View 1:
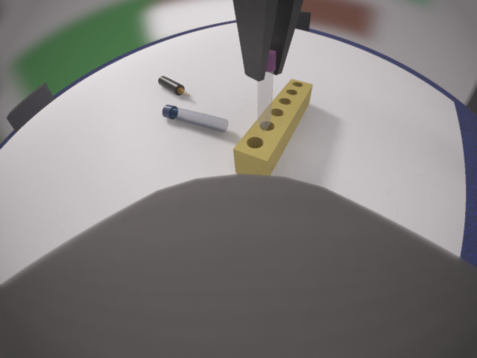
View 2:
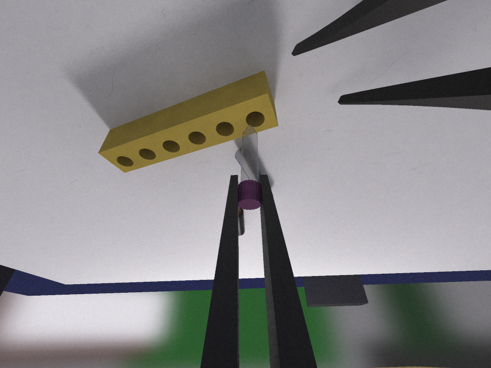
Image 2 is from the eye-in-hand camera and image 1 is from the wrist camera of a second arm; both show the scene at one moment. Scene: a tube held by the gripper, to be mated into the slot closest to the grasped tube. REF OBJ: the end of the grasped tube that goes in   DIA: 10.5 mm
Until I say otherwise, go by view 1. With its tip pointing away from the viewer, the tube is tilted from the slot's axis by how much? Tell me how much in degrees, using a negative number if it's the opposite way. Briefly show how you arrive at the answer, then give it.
If it were straight, the tube would be seen about 51° from end-on
It's seen about 55° from end-on
Its rear end leans 55 - 51 = 4° away from the viewer, so its tip points toward the viewer
So: -4
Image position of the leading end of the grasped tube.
x=263, y=130
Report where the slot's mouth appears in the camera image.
x=255, y=142
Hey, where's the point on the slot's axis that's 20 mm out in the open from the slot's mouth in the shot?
x=255, y=123
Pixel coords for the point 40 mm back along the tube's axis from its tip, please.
x=265, y=83
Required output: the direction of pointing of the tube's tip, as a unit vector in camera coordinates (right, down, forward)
[0.03, 0.64, 0.77]
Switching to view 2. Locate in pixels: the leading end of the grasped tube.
x=250, y=125
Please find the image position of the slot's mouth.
x=255, y=119
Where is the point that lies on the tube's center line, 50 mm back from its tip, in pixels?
x=249, y=185
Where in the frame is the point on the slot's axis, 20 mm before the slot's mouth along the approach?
x=256, y=137
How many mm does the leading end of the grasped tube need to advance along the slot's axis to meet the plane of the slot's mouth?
13.5 mm
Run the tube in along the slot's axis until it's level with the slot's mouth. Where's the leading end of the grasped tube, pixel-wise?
x=249, y=113
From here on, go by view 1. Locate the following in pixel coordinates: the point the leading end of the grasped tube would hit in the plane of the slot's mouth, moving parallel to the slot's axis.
x=263, y=143
